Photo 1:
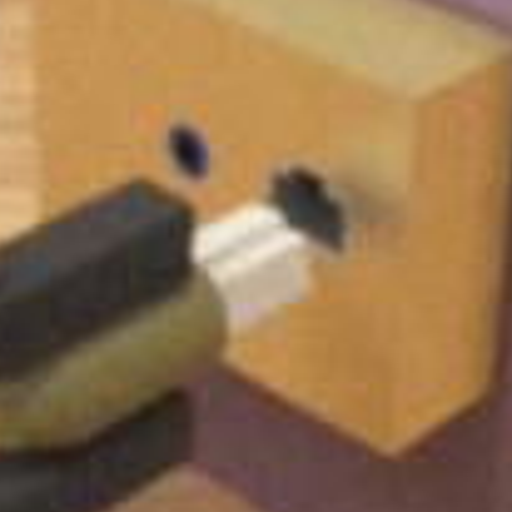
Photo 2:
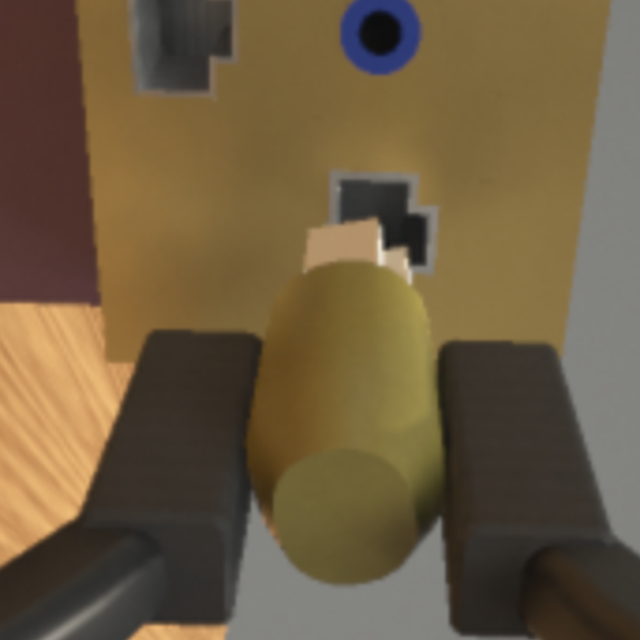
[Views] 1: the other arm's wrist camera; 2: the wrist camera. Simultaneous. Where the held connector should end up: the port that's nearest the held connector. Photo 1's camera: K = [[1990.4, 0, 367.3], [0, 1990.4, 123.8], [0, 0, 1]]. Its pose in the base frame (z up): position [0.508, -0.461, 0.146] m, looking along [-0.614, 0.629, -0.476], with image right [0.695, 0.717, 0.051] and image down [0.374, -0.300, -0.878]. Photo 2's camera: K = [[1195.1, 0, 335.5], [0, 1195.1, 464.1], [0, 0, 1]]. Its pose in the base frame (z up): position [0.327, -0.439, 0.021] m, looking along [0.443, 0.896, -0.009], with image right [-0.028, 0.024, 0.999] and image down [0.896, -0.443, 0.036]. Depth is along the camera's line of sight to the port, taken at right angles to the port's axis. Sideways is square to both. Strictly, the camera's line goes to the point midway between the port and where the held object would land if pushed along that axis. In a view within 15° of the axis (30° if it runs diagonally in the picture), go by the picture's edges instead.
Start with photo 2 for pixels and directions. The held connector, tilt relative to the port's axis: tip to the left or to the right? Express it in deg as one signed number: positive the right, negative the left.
0
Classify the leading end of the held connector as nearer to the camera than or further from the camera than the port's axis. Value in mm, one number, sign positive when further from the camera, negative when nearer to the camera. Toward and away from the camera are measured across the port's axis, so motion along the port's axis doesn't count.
1.4
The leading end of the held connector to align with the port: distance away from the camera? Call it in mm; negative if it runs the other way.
-1.4
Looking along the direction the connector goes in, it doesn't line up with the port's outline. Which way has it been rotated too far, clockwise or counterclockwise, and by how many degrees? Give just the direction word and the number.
counterclockwise 11
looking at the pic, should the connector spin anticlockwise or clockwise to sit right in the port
clockwise
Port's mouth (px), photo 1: (306, 211)
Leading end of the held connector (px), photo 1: (272, 251)
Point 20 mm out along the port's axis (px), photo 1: (186, 275)
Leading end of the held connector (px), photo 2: (353, 279)
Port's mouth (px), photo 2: (371, 238)
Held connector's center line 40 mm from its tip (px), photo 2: (345, 502)
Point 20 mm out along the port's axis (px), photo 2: (371, 319)
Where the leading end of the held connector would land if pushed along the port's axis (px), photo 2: (354, 251)
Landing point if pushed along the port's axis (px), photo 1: (315, 228)
